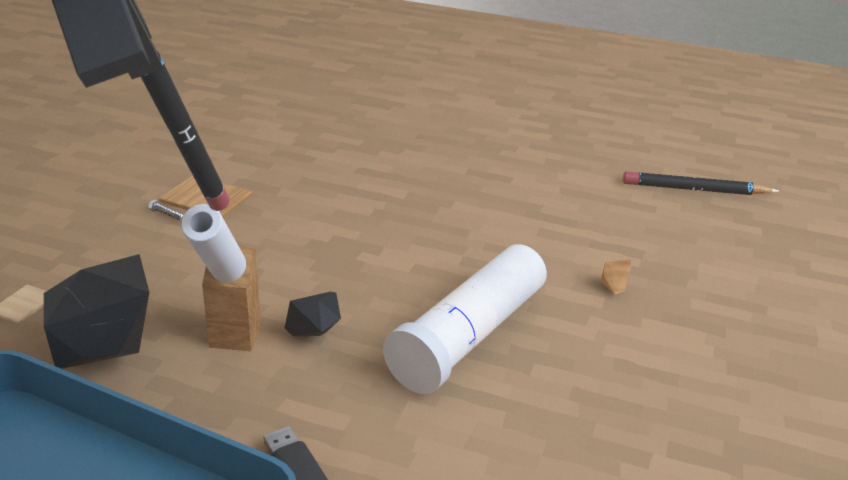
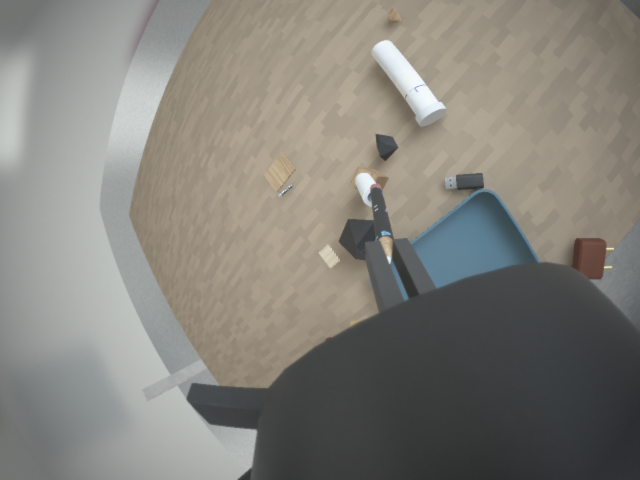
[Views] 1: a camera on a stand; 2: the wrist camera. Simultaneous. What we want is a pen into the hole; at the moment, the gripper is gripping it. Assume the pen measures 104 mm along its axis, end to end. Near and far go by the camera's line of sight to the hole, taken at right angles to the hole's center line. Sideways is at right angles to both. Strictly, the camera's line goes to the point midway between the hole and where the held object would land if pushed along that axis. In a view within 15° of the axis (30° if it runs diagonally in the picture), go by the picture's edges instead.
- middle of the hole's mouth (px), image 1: [201, 222]
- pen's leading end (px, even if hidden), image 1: [219, 203]
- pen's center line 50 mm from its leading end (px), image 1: [181, 127]
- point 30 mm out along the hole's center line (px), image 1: [181, 190]
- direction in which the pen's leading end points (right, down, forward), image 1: [0.07, 0.50, 0.86]
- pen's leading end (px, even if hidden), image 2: [375, 188]
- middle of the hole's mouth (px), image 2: [373, 197]
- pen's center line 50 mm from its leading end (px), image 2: [380, 213]
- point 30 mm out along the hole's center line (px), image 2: [381, 210]
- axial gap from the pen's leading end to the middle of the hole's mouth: 10 mm
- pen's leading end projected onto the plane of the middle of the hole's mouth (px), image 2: [373, 184]
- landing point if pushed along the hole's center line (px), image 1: [225, 213]
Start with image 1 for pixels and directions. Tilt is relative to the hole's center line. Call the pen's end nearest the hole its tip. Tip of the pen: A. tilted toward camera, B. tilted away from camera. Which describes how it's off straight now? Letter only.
A
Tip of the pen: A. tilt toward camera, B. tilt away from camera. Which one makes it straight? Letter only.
B
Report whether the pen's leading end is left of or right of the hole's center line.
right
